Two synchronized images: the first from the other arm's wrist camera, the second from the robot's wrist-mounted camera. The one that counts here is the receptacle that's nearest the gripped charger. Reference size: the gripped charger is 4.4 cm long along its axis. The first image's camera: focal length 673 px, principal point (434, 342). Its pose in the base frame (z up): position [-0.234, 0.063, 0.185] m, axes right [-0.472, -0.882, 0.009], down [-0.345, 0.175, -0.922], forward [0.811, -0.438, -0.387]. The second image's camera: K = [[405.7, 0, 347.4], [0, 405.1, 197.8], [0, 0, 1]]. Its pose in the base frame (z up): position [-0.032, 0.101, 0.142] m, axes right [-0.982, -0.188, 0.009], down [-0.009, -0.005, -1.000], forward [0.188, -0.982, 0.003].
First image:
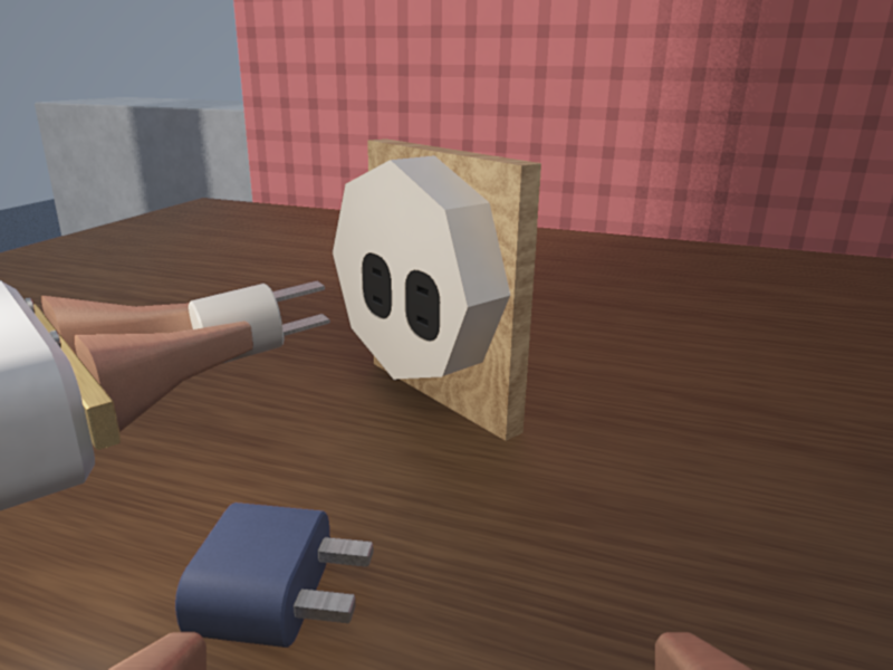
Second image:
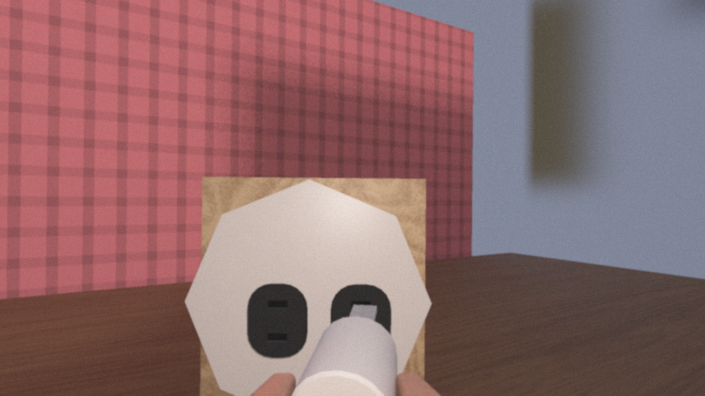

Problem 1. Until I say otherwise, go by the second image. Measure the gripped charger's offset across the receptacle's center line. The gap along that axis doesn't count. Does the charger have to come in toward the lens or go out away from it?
out

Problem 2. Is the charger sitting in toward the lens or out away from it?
in

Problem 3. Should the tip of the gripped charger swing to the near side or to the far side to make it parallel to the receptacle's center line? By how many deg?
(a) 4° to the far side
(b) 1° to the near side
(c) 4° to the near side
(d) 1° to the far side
a

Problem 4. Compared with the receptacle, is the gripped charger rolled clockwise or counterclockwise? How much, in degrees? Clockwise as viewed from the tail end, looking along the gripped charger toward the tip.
1° counterclockwise

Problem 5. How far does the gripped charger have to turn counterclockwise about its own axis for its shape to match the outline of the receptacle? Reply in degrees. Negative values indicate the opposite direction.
-1

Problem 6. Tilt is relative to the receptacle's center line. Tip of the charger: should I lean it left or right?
Left.

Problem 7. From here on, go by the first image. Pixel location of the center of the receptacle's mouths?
(421, 306)

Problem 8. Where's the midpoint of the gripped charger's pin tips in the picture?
(324, 301)

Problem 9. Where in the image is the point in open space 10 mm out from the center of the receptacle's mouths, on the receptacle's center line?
(401, 311)

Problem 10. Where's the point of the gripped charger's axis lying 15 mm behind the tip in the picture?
(283, 312)

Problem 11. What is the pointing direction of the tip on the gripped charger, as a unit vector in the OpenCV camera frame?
[0.86, -0.27, 0.44]

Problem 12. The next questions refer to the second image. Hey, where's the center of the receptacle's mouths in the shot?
(360, 321)

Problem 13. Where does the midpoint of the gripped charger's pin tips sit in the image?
(365, 329)

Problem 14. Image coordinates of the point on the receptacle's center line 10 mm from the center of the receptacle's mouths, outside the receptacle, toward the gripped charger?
(361, 330)

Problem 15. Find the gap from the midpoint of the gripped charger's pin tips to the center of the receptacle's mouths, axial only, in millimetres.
43.8

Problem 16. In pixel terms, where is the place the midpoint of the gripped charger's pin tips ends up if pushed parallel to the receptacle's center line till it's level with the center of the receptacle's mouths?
(360, 293)

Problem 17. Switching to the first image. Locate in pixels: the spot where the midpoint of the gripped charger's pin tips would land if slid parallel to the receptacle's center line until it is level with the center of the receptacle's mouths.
(421, 279)

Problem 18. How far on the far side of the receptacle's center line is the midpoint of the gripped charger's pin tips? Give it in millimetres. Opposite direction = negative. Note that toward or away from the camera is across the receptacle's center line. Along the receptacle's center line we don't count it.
-4.1

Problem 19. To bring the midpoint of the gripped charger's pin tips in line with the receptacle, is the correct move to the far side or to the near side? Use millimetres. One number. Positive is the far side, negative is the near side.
+4.1

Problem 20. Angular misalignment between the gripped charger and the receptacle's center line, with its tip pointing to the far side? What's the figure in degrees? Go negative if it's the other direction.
-10

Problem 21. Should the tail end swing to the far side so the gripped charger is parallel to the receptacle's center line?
no
